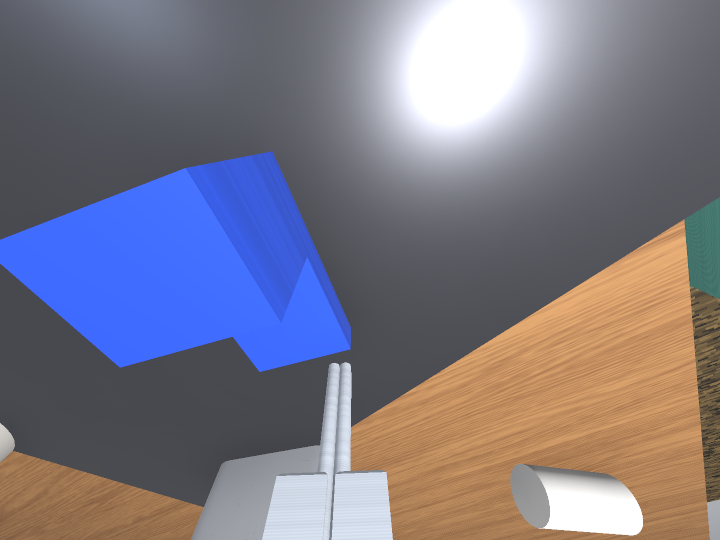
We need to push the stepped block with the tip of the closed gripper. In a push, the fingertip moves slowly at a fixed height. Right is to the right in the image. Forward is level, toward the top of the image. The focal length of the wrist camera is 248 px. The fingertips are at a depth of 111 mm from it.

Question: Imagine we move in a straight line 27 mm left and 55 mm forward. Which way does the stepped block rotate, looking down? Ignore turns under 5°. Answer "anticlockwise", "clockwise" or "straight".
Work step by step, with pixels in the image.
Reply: The push goes from [340, 369] to [254, 260].
In the image, it goes mostly up.
The center of mass is at [235, 268]. Projected to the push's height, it's at [232, 271].
The push's line passes right of the center of mass.
Pushing up, right of the center of mass, turns it counterclockwise.
Answer: anticlockwise

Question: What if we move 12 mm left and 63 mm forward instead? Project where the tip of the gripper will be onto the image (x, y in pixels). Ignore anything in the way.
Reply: [295, 237]

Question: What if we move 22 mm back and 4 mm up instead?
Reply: [341, 409]

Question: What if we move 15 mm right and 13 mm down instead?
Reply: [371, 348]

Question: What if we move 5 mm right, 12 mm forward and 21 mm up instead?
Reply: [349, 397]

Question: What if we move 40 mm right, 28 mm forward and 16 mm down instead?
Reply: [428, 297]
